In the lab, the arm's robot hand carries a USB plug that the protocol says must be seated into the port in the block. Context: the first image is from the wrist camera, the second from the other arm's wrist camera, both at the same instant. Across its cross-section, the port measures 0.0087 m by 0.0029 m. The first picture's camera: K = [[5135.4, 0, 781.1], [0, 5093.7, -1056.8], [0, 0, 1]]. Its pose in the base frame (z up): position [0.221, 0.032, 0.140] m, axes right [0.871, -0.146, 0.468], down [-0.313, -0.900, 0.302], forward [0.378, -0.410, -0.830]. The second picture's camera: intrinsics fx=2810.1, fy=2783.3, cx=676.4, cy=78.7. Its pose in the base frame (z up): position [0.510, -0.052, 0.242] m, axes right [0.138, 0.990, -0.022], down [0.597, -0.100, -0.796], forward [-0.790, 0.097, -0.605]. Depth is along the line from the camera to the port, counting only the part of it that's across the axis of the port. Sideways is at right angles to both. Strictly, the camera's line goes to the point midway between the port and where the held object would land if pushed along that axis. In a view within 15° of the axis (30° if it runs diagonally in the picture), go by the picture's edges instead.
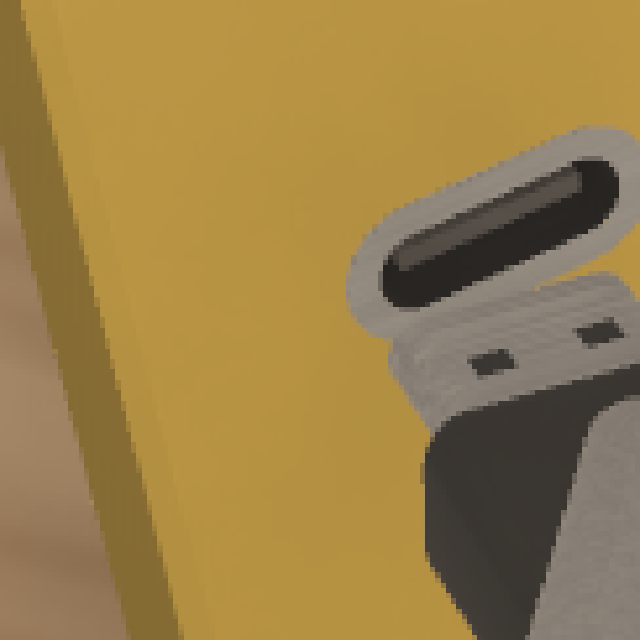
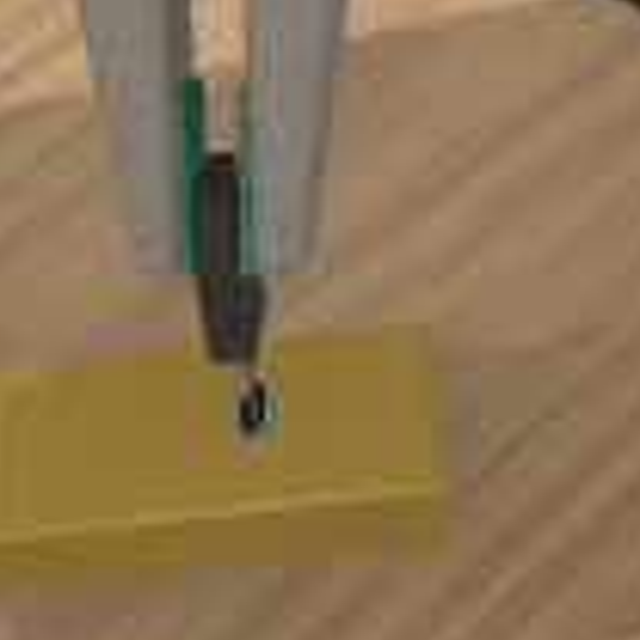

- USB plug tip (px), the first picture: (506,324)
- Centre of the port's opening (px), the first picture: (500,233)
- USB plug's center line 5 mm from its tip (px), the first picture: (567,410)
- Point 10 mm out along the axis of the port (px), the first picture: (637,396)
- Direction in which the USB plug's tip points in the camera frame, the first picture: [-0.43, -0.32, 0.85]
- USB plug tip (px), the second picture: (245,378)
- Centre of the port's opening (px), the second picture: (253,409)
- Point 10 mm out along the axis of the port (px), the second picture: (243,348)
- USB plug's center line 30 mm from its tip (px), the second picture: (214,177)
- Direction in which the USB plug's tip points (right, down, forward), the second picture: [0.03, 0.82, 0.57]
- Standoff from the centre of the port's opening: 3.7 mm
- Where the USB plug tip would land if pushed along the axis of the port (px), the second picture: (248,400)
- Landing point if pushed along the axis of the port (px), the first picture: (458,265)

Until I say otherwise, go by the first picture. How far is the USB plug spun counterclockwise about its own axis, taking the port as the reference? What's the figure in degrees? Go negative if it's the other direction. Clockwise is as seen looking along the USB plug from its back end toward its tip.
-9

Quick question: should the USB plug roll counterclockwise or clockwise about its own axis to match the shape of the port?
Counterclockwise
